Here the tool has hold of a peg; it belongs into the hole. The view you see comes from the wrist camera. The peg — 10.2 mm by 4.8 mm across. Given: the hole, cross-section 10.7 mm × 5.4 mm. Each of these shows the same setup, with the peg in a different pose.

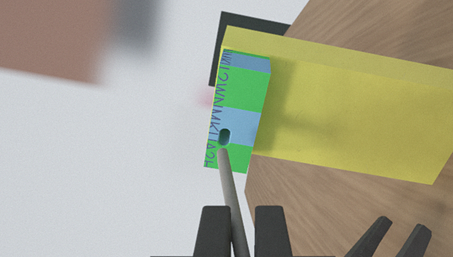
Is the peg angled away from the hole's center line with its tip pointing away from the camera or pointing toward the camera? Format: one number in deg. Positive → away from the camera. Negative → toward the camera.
-3
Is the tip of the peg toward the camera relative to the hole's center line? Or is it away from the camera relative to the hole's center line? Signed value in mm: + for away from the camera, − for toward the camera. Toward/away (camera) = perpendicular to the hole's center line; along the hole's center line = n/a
-4.8
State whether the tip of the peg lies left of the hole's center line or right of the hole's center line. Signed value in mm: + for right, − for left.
+0.5
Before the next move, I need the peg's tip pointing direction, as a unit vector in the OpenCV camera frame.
[-0.17, -0.59, 0.79]

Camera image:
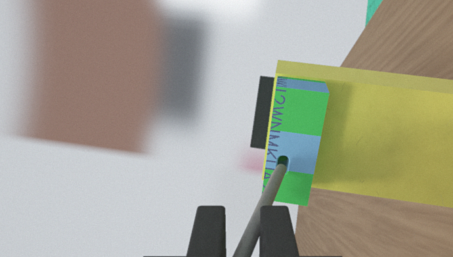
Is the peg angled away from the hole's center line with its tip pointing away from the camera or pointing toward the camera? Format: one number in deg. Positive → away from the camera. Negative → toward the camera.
-3
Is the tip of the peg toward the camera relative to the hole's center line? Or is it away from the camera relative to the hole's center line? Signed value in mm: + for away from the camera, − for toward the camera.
-1.7
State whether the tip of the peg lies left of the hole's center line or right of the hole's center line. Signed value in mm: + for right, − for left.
-1.6
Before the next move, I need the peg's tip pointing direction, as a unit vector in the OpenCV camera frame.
[0.31, -0.41, 0.86]

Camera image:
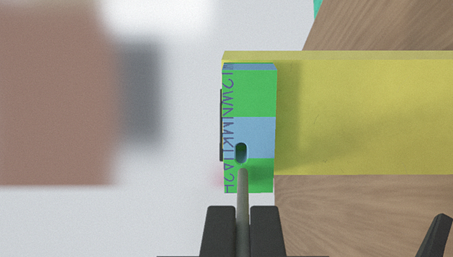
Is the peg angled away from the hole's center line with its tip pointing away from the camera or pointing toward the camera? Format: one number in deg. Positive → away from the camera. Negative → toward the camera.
0
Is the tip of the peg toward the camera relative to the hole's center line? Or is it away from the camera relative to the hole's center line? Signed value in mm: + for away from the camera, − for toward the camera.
+11.1
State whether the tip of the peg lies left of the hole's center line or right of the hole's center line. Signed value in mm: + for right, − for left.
+0.5
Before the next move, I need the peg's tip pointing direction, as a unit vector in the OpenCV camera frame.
[0.00, -0.34, 0.94]
